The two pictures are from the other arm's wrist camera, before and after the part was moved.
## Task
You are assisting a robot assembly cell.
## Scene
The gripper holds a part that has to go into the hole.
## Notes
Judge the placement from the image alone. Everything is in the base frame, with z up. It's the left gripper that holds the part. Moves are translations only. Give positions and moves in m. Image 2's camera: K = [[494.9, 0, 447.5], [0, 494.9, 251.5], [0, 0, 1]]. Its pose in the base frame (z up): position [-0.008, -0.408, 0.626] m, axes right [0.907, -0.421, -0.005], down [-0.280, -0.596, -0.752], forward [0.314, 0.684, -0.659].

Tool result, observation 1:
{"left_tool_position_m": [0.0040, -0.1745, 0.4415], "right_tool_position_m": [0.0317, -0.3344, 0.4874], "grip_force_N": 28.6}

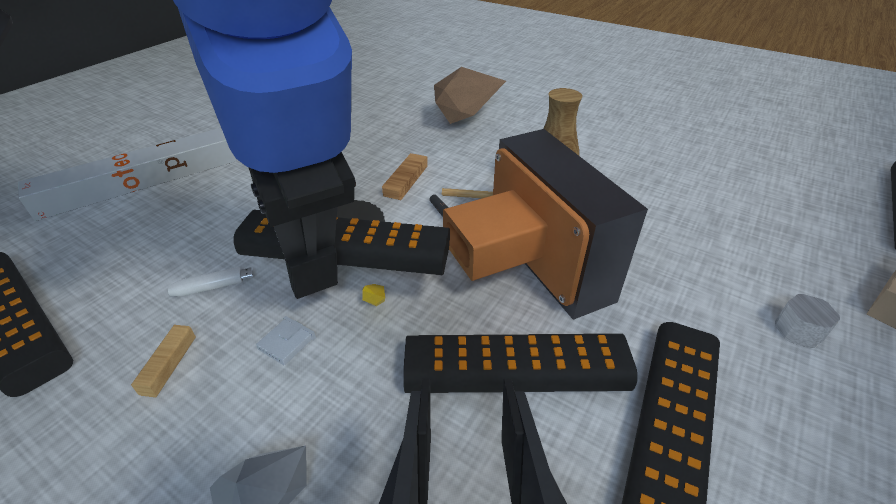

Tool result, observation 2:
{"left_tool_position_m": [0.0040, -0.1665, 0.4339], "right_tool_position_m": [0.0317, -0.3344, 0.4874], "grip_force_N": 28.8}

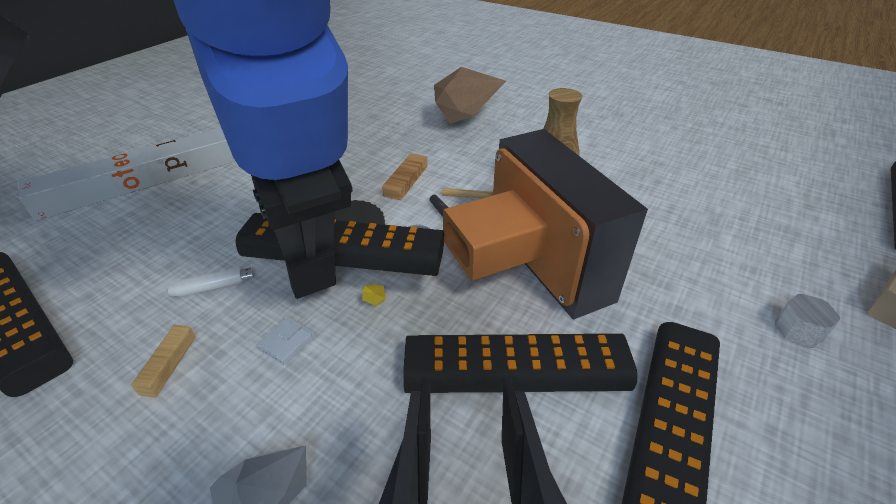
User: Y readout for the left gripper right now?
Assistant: -0.1665

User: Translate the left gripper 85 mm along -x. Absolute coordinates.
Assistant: [-0.0810, -0.1665, 0.4339]

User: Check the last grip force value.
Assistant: 28.8 N
